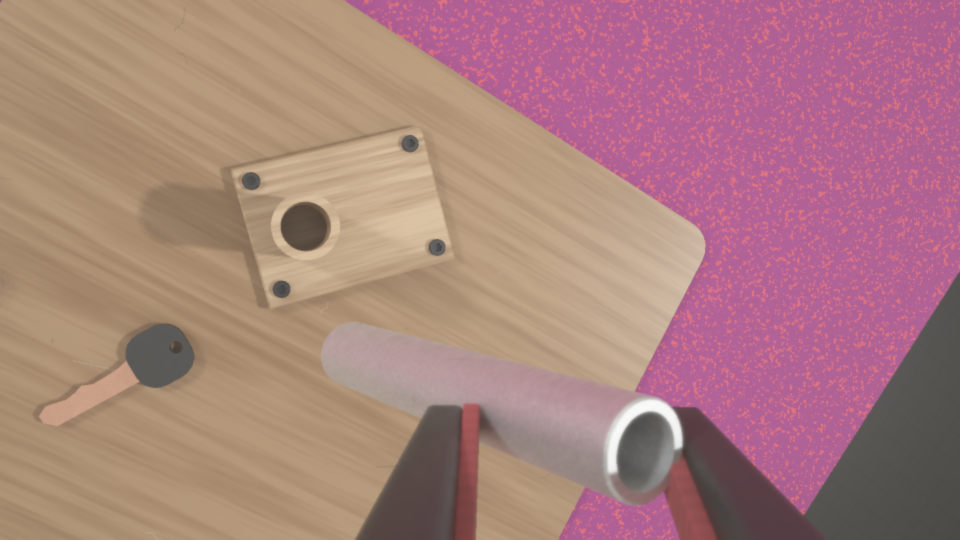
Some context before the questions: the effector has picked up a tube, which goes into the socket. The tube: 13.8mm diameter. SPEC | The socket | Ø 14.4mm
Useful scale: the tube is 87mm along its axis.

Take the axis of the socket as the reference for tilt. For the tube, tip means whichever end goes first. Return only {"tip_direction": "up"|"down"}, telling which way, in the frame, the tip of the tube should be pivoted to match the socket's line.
{"tip_direction": "down"}
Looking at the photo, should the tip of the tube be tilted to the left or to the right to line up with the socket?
To the right.
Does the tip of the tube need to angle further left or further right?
Further right
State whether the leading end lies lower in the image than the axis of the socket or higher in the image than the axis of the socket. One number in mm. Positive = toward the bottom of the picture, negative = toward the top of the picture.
29
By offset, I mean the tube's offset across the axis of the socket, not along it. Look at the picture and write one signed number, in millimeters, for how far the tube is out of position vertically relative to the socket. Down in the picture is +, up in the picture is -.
+29 mm
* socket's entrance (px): [305, 226]
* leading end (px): [351, 353]
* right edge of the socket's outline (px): [331, 226]
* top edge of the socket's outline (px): [305, 201]
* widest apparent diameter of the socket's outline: 51 px
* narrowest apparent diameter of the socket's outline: 49 px
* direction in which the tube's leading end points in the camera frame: [-0.56, -0.05, 0.83]
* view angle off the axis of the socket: 3°
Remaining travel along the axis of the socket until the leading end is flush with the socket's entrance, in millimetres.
Unclear from nearly end-on: probably 46 to 71 mm. A look from the side would settle it.
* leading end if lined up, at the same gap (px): [317, 219]
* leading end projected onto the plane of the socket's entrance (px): [330, 325]
